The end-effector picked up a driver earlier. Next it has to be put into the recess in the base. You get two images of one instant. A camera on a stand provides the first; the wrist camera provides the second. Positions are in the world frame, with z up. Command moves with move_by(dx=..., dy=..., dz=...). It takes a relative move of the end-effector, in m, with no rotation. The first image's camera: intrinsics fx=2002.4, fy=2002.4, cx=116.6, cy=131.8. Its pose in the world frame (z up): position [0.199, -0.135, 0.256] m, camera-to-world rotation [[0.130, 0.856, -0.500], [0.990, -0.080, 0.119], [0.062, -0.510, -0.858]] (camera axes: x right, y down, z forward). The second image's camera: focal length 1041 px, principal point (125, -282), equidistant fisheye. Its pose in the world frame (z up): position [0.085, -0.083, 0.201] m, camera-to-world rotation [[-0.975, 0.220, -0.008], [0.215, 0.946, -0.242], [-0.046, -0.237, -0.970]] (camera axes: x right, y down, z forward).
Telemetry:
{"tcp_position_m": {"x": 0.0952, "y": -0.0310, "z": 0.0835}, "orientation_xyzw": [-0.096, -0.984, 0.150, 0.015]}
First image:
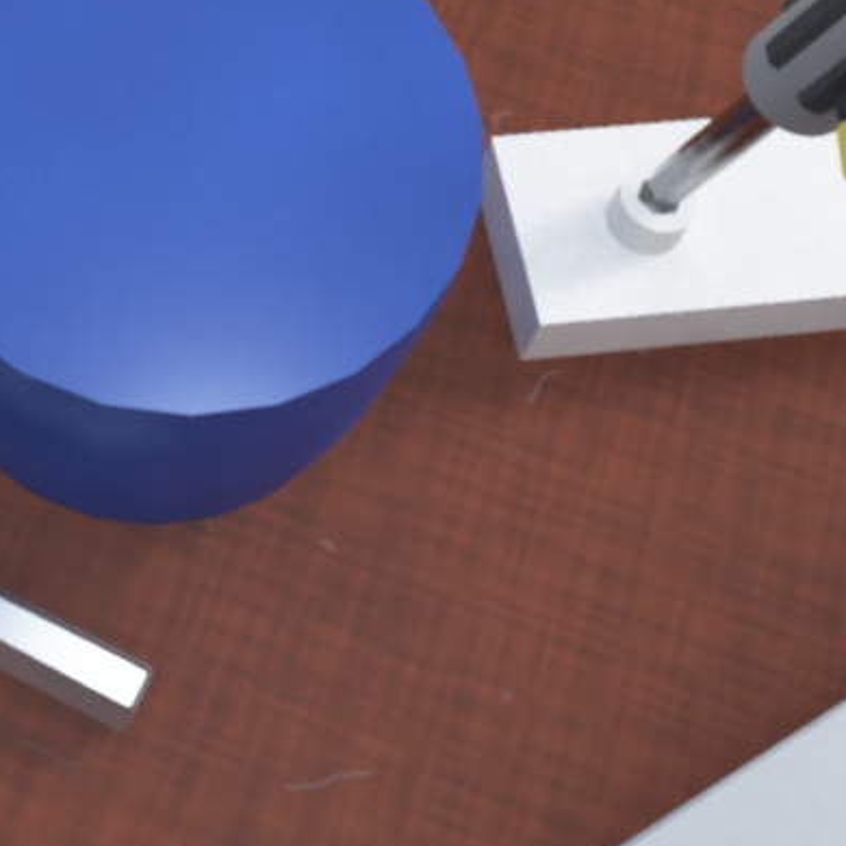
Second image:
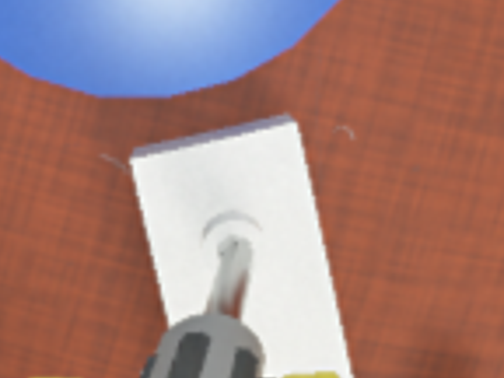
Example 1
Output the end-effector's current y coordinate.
-0.0310
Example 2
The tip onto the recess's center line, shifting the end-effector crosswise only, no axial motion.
move_by(dx=0.0006, dy=-0.0006, dz=0.0000)
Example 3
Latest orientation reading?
[-0.096, -0.984, 0.150, 0.015]
